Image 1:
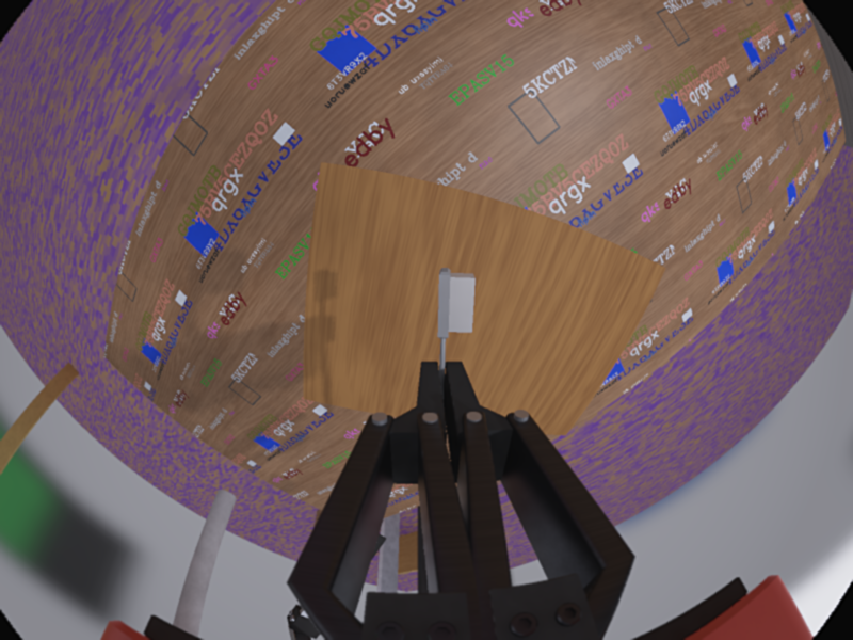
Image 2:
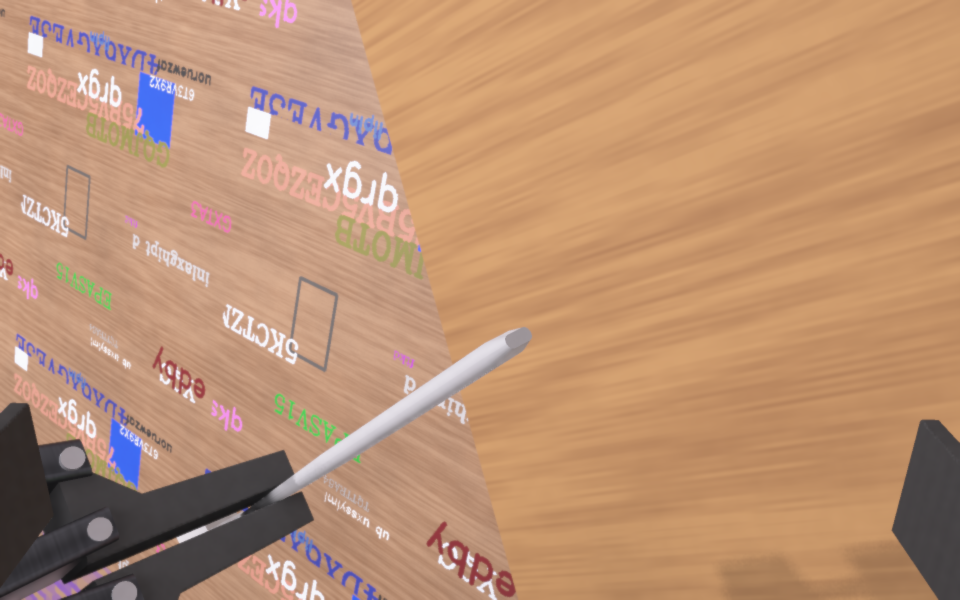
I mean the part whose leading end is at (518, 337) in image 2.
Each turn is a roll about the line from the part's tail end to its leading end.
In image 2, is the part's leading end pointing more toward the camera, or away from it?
toward
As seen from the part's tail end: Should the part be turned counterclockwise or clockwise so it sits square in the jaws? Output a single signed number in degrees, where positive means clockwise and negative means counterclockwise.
-6
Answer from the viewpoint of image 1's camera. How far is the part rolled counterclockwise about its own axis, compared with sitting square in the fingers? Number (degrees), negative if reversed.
-6
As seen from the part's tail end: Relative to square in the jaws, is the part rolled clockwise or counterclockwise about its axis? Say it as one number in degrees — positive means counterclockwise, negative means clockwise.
-6
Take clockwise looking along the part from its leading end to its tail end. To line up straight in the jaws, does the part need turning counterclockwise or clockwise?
clockwise
